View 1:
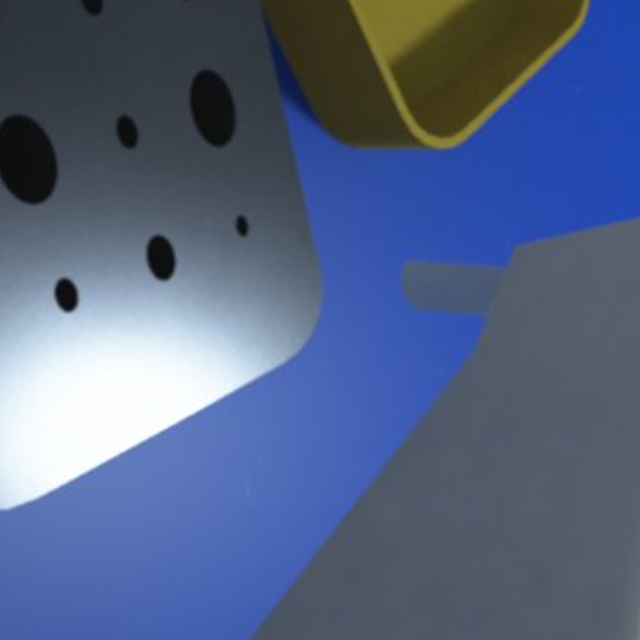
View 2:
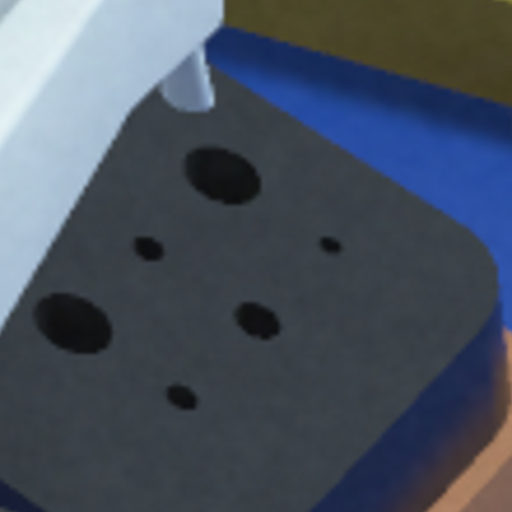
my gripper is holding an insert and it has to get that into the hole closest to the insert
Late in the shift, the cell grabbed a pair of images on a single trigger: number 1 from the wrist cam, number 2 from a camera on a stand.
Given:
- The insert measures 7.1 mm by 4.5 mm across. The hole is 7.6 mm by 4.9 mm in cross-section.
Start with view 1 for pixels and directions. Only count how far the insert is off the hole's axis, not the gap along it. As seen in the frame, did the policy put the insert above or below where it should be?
Below

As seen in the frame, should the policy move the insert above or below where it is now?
Above

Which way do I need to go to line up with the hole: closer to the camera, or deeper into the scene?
Deeper into the scene.

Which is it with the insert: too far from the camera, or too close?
Too close to the camera, 2.7 mm.

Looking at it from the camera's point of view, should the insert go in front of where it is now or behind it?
behind

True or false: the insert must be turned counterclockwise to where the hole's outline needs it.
False

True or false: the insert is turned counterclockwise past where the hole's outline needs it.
True

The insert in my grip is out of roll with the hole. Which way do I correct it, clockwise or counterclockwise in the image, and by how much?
Clockwise, by 13°.
